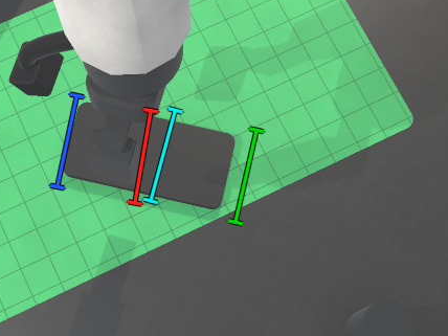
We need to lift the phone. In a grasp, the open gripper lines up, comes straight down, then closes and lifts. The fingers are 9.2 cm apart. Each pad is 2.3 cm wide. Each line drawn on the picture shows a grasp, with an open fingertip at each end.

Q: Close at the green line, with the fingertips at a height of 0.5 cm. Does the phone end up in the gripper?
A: No
